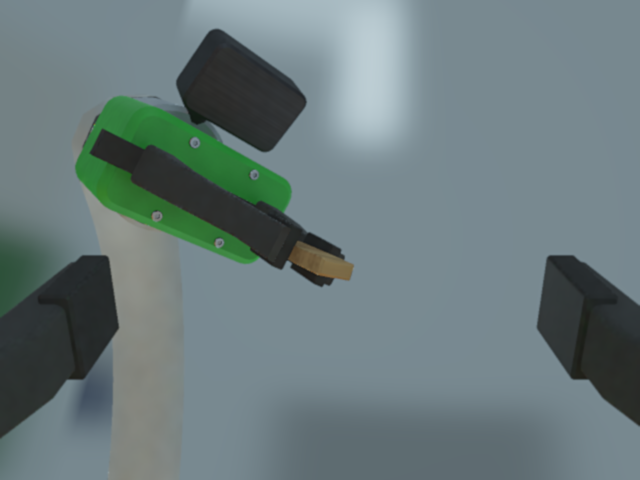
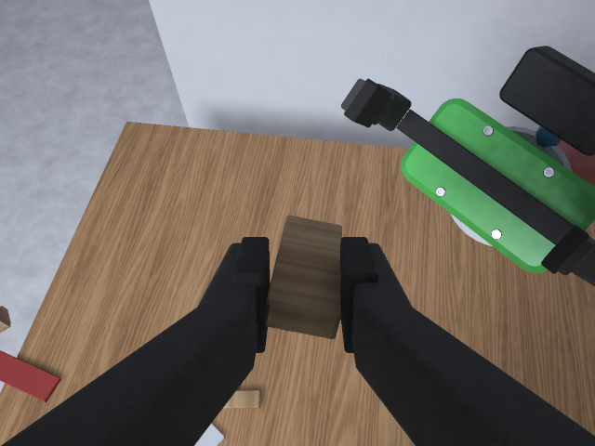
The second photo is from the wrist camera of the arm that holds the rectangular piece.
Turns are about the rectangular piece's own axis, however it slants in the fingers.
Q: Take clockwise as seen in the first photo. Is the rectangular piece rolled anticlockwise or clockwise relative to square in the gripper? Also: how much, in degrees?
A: 11° anticlockwise
